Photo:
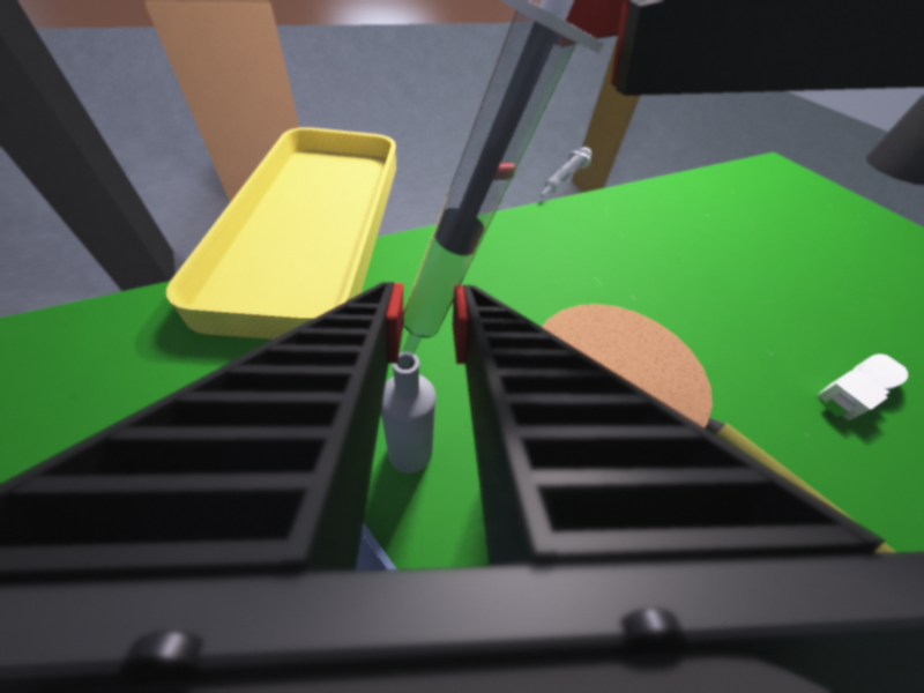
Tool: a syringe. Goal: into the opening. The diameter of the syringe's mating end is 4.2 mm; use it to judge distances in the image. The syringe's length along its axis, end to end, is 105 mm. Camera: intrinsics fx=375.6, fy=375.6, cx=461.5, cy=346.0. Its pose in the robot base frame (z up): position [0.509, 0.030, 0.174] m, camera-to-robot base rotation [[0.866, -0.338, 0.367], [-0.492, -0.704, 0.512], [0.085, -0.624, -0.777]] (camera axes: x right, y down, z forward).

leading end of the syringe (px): (403,363)
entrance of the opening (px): (405,362)
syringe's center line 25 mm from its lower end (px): (427,307)
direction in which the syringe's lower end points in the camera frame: [-0.37, 0.65, 0.67]
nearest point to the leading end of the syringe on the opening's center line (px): (405,356)
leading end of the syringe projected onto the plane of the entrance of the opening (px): (403,369)
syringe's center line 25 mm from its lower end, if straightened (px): (400,308)

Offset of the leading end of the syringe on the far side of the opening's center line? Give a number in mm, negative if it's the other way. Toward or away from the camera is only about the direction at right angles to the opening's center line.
-3.0

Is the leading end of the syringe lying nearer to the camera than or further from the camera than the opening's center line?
nearer

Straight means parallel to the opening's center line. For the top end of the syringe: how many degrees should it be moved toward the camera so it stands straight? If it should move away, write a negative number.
+2.9°

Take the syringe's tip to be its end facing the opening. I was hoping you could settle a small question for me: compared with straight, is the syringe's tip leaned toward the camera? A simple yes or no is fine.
Yes

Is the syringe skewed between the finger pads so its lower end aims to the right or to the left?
left

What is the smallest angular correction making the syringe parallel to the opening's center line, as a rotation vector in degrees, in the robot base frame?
[-4, -17, 0]

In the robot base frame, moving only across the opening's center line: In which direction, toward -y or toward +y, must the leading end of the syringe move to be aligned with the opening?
+y

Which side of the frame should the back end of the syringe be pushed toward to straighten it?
Left

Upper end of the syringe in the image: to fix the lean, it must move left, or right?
left

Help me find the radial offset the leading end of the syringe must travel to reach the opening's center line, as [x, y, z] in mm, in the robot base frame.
[1.8, 2.5, 0.0]

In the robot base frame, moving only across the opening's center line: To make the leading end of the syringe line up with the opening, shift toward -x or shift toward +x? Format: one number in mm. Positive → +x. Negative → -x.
1.8
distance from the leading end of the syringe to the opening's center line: 3.1 mm
